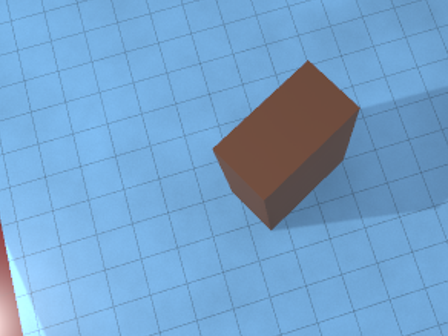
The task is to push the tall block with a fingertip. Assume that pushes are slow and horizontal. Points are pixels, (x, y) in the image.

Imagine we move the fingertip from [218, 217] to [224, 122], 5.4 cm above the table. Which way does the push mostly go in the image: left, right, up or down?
up

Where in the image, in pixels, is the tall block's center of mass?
[287, 155]

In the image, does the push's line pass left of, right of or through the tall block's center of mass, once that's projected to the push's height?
Left of it

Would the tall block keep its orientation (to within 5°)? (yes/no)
no
